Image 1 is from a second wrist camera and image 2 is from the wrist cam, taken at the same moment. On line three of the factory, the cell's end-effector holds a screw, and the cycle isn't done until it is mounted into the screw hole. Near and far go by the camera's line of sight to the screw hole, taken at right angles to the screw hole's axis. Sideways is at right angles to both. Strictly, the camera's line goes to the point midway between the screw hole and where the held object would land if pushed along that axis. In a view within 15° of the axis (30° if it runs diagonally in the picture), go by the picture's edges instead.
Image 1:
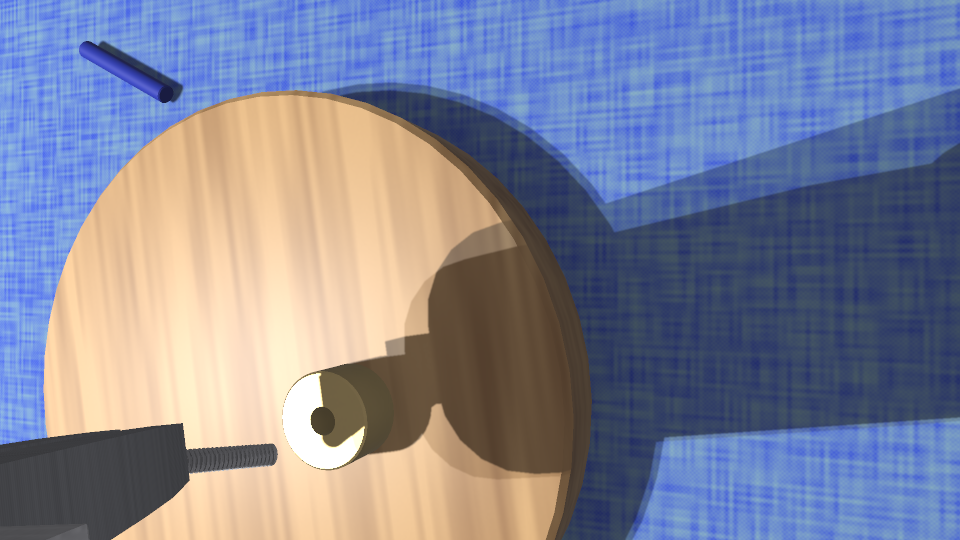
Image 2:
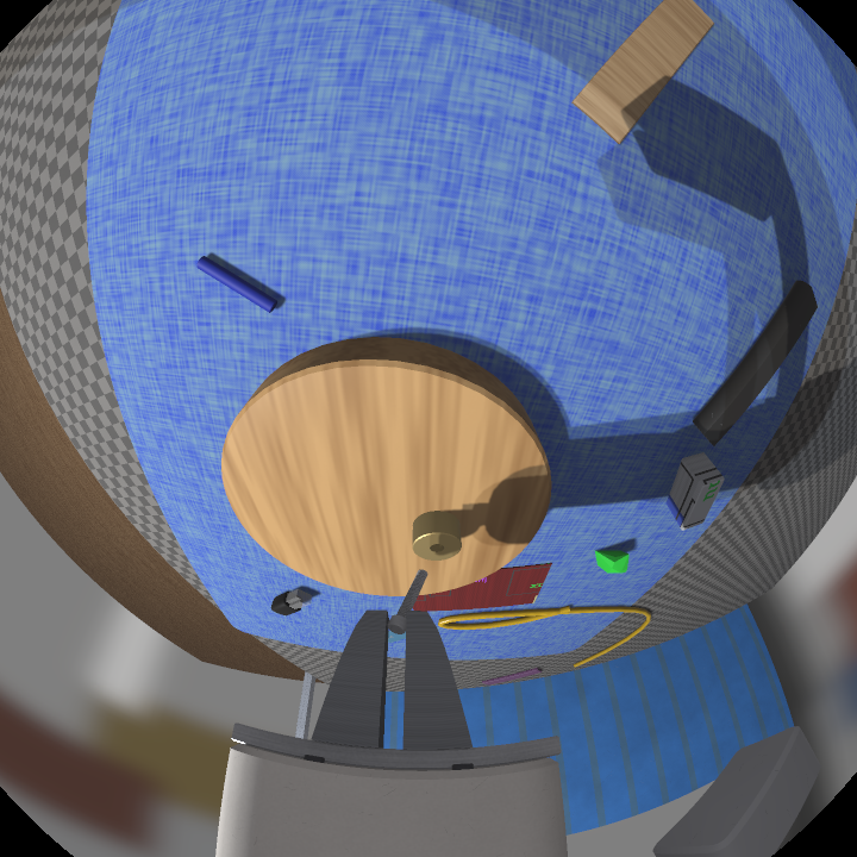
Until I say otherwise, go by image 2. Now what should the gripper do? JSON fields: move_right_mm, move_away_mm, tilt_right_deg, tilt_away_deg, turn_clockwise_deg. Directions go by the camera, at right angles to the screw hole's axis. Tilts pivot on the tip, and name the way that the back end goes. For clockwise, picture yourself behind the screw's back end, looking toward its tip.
{"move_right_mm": 5.4, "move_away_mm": -3.5, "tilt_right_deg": 18, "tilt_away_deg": 12, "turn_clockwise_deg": 0}
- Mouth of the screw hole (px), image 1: [322, 421]
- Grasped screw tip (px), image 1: [271, 454]
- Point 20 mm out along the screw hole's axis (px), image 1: [252, 447]
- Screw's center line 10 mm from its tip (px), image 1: [219, 458]
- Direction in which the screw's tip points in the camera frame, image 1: [0.64, 0.14, 0.76]
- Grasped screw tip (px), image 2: [422, 572]
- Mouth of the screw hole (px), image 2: [437, 548]
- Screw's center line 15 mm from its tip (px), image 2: [408, 602]
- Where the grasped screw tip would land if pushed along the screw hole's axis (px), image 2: [422, 553]
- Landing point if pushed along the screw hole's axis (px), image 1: [301, 442]

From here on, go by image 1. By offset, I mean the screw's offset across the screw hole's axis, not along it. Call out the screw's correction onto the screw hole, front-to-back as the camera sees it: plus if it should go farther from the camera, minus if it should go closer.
-6 mm

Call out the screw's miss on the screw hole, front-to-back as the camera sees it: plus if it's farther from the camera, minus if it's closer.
+6 mm
